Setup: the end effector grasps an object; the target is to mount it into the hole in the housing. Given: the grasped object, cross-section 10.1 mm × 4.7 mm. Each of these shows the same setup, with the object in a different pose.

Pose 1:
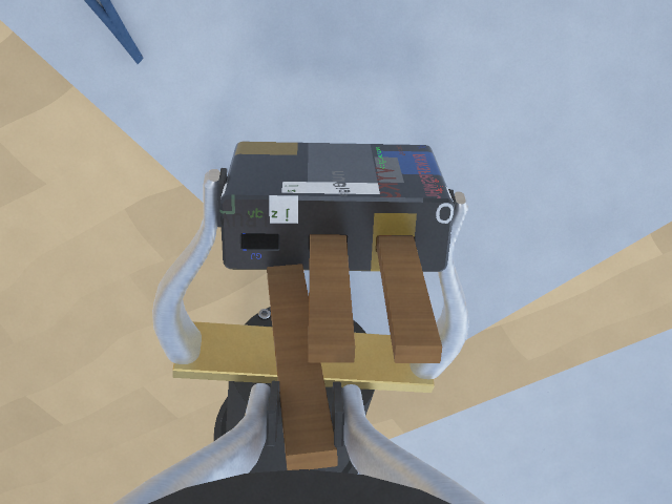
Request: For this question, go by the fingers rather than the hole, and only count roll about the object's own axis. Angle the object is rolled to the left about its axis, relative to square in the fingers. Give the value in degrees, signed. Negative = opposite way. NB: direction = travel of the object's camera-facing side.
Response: 3
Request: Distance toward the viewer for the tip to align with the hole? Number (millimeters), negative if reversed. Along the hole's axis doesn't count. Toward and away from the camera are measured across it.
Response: 7.5
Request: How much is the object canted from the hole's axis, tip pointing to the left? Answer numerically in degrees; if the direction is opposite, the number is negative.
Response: 7
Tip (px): [285, 272]
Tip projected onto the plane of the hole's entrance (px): [285, 268]
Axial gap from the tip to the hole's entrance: 2.2 mm

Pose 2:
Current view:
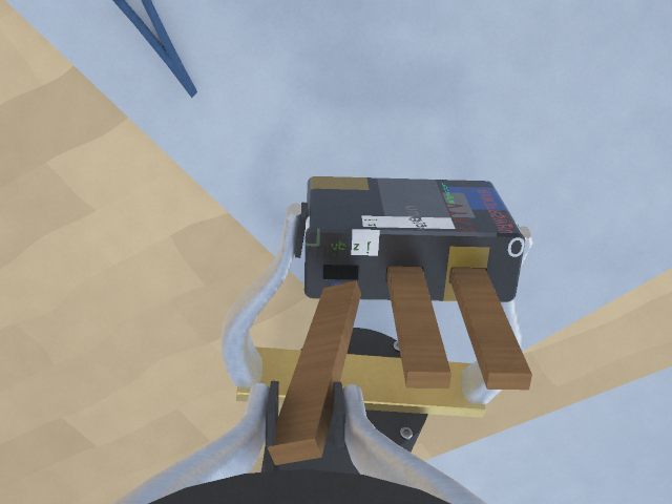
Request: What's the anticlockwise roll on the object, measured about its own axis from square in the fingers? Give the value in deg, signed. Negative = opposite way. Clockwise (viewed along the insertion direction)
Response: 20
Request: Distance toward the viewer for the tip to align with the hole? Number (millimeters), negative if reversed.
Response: 1.7
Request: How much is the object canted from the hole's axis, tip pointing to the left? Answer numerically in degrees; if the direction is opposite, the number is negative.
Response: -9
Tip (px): [342, 291]
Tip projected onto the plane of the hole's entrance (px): [341, 278]
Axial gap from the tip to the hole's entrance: 7.8 mm

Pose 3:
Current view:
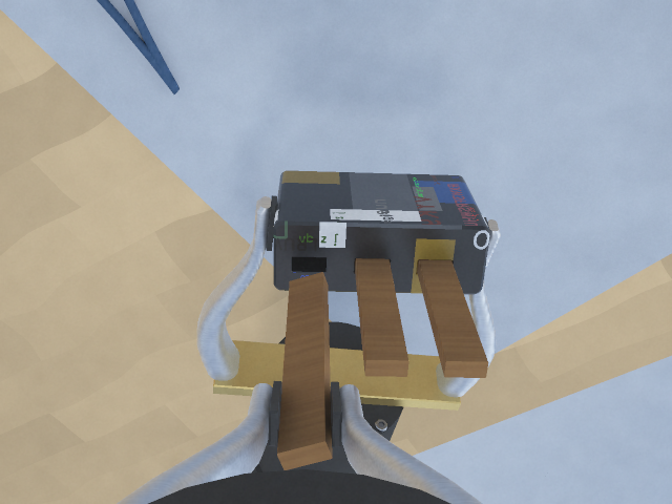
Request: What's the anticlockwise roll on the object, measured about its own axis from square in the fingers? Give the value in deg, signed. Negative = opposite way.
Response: 19
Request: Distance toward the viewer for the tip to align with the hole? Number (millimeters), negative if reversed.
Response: 0.0
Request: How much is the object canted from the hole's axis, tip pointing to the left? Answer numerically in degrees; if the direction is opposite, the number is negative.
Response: 0
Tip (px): [308, 283]
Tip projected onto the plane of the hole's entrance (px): [309, 265]
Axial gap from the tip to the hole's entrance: 11.1 mm

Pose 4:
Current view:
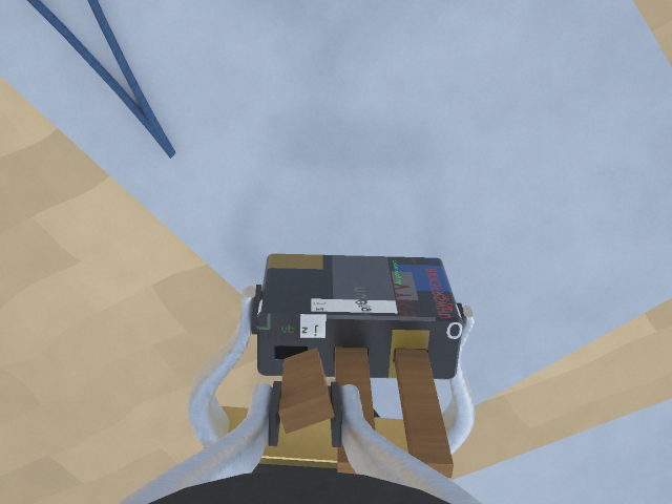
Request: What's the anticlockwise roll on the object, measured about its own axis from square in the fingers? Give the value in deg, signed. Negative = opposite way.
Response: 20
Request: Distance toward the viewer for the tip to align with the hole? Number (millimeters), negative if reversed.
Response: -7.3
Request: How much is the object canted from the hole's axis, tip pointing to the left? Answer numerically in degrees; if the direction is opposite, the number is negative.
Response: 1
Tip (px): [303, 360]
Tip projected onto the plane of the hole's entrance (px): [304, 334]
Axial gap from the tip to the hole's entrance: 14.3 mm

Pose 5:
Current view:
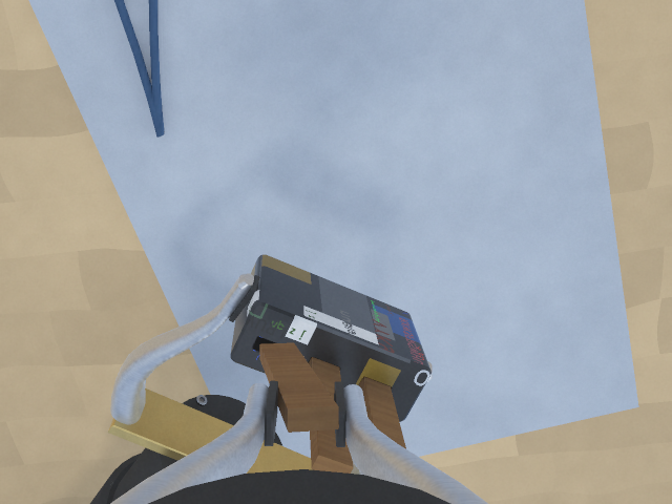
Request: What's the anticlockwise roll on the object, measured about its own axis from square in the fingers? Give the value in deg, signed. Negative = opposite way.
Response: 2
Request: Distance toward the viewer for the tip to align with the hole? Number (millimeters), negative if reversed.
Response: -10.0
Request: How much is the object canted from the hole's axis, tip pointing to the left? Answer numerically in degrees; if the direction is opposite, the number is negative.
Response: 6
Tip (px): [277, 351]
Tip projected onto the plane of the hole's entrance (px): [277, 320]
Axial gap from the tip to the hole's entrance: 19.9 mm

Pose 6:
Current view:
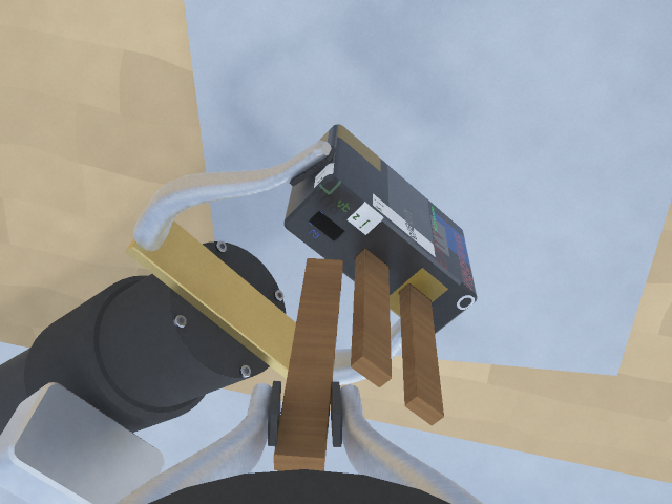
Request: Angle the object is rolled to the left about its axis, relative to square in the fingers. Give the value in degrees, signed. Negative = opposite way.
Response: 0
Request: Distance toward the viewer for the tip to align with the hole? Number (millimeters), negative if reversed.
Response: 1.5
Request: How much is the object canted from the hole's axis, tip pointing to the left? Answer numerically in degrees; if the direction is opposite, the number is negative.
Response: -1
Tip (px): [324, 266]
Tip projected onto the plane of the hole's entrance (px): [328, 231]
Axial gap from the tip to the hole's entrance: 19.5 mm

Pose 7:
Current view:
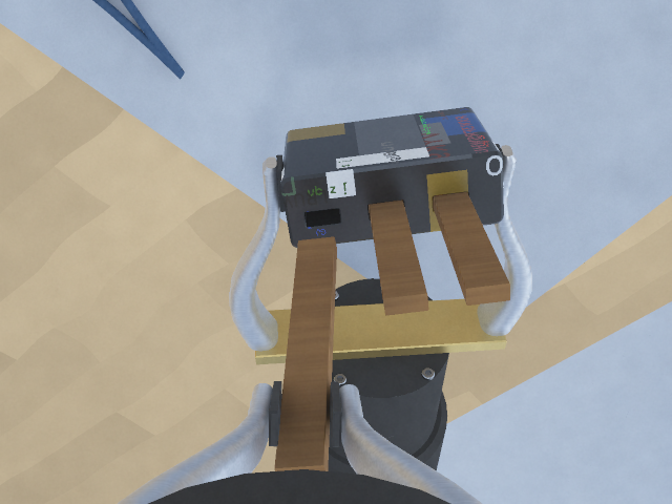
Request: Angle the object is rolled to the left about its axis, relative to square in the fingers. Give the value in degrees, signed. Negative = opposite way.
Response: 12
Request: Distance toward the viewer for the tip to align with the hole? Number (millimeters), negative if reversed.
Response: 0.2
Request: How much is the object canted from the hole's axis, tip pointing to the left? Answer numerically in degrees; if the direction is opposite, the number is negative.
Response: -3
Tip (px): [317, 245]
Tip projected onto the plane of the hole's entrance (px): [317, 219]
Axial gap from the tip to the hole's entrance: 16.3 mm

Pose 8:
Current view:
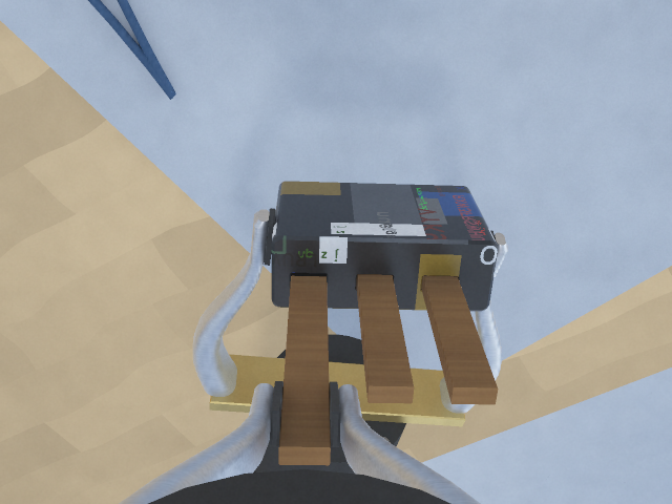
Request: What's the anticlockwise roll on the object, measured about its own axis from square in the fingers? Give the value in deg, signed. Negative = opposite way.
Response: 0
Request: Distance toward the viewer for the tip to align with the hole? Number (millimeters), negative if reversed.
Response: 0.0
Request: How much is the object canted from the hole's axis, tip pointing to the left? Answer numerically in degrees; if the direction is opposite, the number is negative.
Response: 0
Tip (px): [308, 283]
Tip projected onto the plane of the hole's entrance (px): [308, 281]
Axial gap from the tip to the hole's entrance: 1.2 mm
